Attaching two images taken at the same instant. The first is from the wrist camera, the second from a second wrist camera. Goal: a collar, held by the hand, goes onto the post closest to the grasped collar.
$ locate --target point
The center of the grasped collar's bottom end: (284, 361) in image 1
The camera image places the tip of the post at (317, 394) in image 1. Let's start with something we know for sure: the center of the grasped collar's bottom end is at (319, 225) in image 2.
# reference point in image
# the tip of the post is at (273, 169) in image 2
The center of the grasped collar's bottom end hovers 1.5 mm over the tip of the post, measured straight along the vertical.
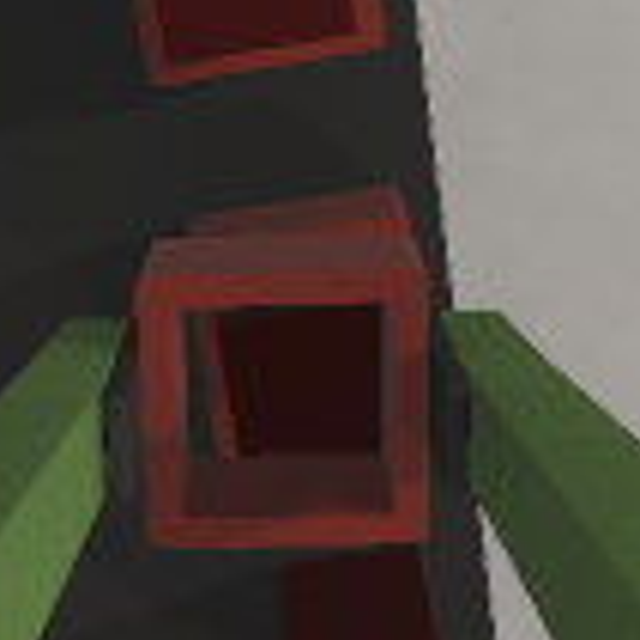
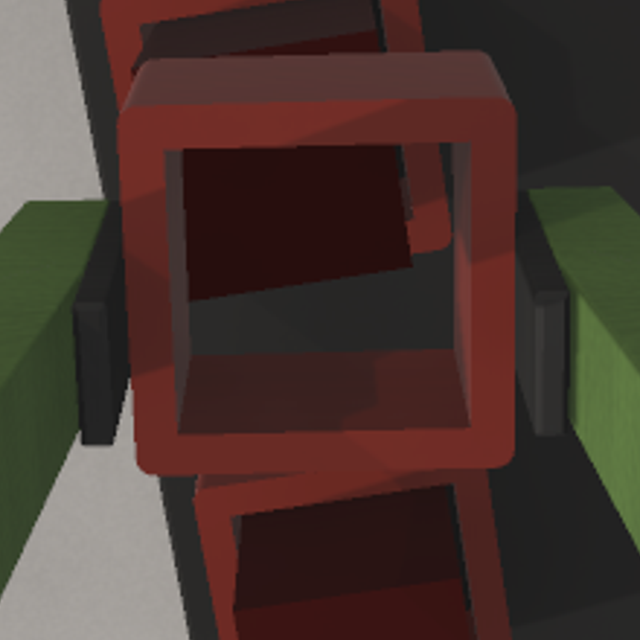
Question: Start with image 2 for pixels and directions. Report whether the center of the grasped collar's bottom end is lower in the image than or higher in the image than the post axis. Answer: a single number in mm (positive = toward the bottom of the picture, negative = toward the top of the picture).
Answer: 5
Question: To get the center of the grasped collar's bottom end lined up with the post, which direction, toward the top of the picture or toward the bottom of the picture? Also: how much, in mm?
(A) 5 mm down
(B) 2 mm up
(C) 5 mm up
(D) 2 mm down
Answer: C
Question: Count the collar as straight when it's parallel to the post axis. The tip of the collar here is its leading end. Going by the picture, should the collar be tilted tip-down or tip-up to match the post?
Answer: tip-down
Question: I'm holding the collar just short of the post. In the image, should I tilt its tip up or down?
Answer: Down
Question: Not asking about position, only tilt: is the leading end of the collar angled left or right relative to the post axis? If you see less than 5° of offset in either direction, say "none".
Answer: none
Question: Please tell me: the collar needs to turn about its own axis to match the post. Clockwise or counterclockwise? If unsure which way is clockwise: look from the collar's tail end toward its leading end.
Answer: Counterclockwise
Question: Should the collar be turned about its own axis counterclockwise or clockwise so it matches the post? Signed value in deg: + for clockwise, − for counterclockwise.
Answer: -7.8
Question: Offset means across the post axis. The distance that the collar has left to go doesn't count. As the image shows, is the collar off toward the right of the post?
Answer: Yes
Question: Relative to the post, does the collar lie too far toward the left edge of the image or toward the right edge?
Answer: It lies too far toward the right edge.
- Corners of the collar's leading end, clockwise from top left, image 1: (150, 237), (412, 231), (412, 478), (162, 484)
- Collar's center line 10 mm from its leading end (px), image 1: (285, 387)
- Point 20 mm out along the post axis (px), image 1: (323, 458)
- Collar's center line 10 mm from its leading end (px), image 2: (319, 258)
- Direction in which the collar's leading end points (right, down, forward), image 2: [0.00, -0.29, 0.96]
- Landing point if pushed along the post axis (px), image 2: (319, 221)
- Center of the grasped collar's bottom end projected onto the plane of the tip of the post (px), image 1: (284, 357)
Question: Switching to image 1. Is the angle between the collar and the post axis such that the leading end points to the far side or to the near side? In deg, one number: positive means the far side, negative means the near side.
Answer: 1.7
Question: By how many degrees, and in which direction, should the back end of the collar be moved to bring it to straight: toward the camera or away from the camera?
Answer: 1.7°, away from the camera
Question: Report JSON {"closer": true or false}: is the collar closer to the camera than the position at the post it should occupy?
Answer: {"closer": true}
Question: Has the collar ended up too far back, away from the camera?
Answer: No
